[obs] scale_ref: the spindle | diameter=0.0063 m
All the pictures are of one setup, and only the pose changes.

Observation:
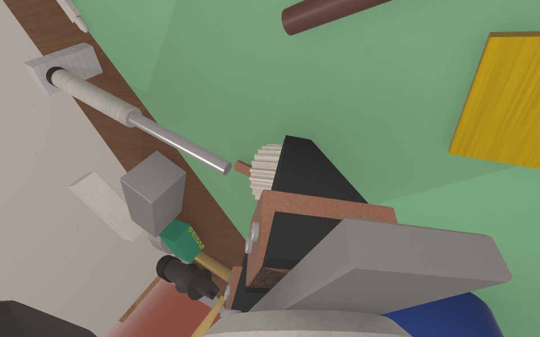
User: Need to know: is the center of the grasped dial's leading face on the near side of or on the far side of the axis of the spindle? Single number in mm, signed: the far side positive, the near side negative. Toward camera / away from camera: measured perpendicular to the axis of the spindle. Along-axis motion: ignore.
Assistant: 5

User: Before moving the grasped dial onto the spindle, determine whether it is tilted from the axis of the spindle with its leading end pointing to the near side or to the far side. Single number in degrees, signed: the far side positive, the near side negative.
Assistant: 21.7

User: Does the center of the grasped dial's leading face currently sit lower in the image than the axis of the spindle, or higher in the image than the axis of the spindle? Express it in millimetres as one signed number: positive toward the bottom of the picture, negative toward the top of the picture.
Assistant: -6
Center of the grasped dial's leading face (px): [267, 173]

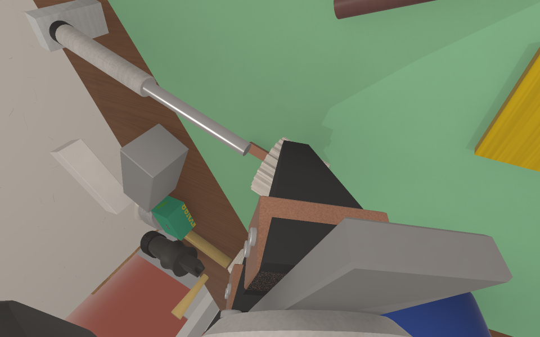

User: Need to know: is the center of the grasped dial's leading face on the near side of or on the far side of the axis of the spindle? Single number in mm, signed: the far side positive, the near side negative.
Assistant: 0

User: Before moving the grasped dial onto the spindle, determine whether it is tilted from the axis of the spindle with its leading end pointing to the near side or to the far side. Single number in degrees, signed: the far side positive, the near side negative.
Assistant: 0.0

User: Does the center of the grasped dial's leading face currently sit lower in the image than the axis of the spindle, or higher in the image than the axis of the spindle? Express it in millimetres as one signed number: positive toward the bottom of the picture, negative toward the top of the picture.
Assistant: 0
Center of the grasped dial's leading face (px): [268, 163]
